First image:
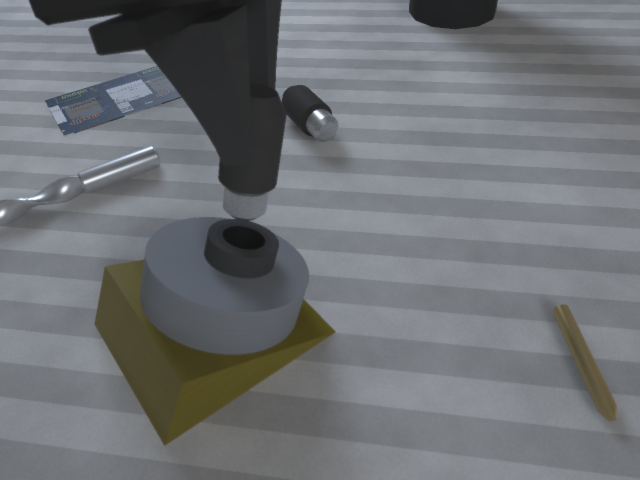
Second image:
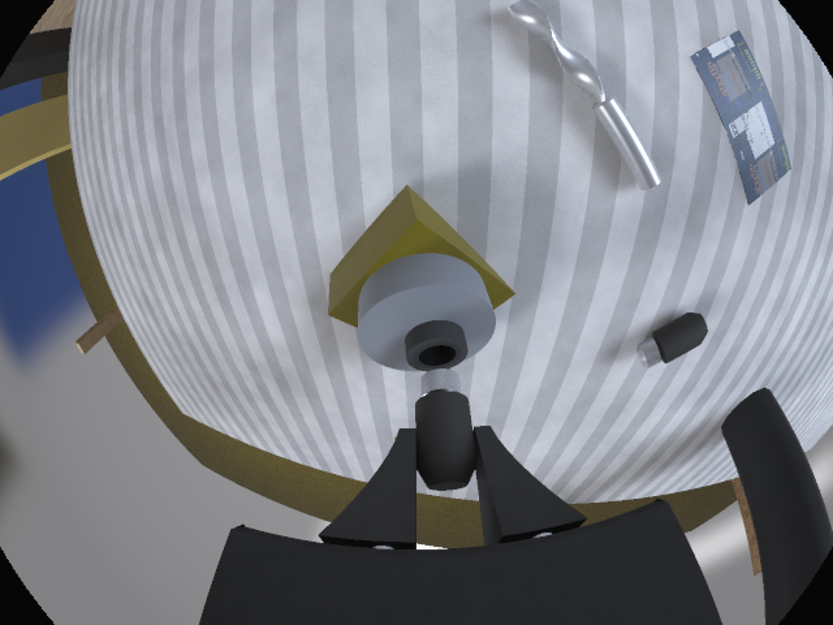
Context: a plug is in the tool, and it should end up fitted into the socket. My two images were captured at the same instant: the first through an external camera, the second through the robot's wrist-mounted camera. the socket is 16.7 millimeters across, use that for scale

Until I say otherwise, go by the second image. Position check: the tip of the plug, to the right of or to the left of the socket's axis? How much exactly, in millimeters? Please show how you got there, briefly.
Tip at (439, 374), socket at (437, 356)
Gap along the axis ≈ 10.6 mm
Pushed straight in, it lands at (436, 353)
Its miss has a component of 0.7 px to the left
Scale that way ≈ 2.28 px/mm
Offset = 0.7 / 2.28 = 0.3 mm
=> 0.3 mm left

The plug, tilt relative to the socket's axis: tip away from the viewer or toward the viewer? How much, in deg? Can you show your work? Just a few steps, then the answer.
If it were straight, the plug would be seen about 62° from end-on
It's seen about 57° from end-on
Its rear end leans 62 - 57 = 5° toward the viewer, so its tip points away from the viewer
=> 5° away

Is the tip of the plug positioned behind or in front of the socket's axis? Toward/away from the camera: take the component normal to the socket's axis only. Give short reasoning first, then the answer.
The second image: tip at (439, 374), socket at (437, 356)
The first image: tip at (244, 212), socket at (244, 237)
Let g be the gap along the axis, d the offset away from the second image's camera, and s the offset to the right in the second image
s ≈ -0.3 mm
In the second image it looks 7.9 mm out along the axis: 0.85 g + 0.53 d = 7.9
In the first image it looks -2.1 mm across the axis (right is positive): 1.0 d + 0.04 s = -2.1
Solving: g = 10.6 mm, d = -2.1 mm
=> In front

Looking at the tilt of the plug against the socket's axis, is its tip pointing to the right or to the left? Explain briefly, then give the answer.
Tip at (439, 374)
30 mm back along its center line: (445, 442)
If it were straight, that would be at (450, 444)
The difference has a component of 5.2 px to the left
At about 2.75 px/mm, that's 5.2 / 2.75 = 1.9 mm
Its rear end leans asin(1.9 / 30) = 4° that way, so its tip points to the right
=> Right
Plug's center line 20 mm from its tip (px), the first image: (249, 164)
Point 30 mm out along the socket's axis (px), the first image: (260, 167)
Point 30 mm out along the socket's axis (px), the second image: (447, 419)
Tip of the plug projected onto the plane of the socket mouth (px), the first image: (238, 236)

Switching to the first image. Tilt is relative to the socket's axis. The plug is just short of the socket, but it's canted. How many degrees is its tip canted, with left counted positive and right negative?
-5°

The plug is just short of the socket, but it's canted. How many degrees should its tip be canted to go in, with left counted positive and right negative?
+5°

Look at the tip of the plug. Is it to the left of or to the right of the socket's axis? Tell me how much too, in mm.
2.1 mm left

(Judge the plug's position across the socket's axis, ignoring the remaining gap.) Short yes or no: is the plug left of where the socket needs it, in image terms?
Yes
